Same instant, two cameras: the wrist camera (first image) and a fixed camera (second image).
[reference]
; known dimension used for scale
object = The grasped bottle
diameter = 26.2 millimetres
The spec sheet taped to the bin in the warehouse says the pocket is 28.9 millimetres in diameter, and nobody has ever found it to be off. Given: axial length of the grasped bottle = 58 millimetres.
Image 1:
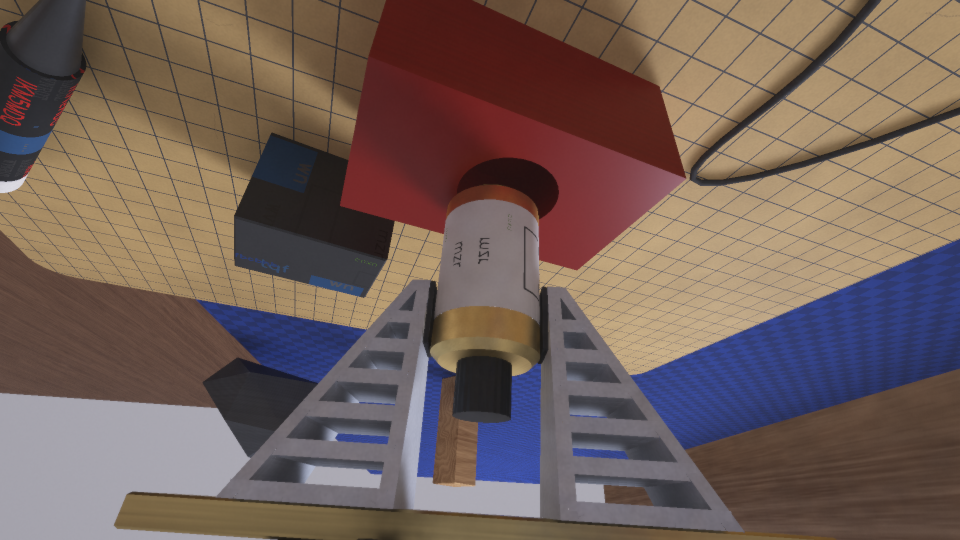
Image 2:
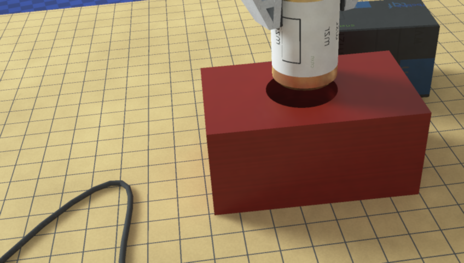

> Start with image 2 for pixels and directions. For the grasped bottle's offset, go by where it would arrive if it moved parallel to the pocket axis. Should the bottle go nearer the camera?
Yes

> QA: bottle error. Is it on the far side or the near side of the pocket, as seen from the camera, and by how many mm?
Far side, 5.7 mm

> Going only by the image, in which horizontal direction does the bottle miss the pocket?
Rightward

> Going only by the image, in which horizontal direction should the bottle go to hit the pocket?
Leftward

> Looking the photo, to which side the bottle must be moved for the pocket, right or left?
Left

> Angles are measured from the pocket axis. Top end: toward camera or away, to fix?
toward
